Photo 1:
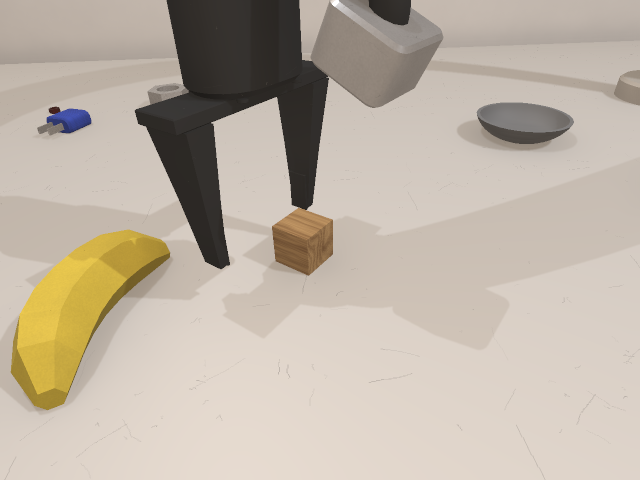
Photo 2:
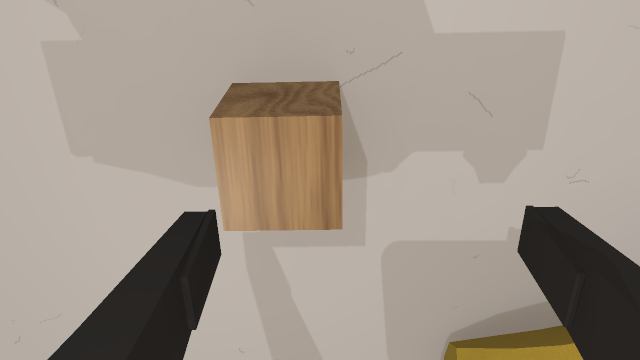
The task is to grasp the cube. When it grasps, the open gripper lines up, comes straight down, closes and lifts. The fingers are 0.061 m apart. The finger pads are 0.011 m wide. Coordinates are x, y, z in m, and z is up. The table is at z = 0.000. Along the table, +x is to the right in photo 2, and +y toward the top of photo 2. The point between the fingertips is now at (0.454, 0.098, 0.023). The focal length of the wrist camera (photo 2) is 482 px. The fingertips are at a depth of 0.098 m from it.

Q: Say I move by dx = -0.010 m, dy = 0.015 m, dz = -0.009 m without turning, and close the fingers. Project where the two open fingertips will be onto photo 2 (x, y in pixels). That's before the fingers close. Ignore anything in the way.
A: (173, 146) and (469, 142)

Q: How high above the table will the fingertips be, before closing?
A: 0.013 m

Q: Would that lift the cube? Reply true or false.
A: true
